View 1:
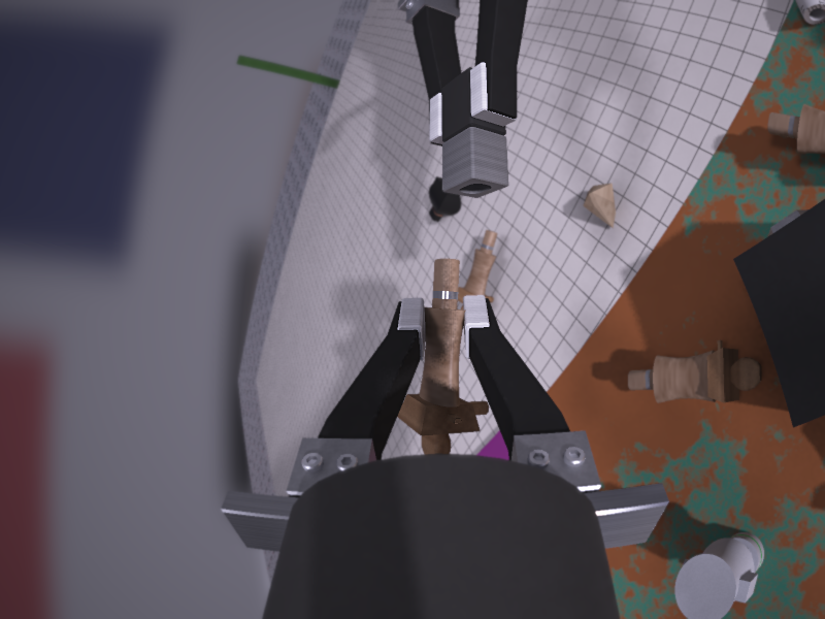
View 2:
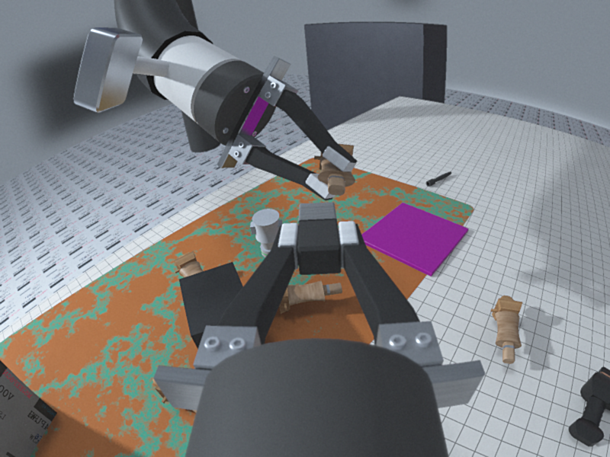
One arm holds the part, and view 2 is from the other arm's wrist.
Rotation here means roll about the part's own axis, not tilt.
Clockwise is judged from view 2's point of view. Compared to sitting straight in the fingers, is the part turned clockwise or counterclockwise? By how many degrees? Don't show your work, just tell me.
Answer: Counterclockwise, 26°
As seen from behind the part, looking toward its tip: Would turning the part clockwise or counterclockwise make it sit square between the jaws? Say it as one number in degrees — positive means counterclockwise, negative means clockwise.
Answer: +26
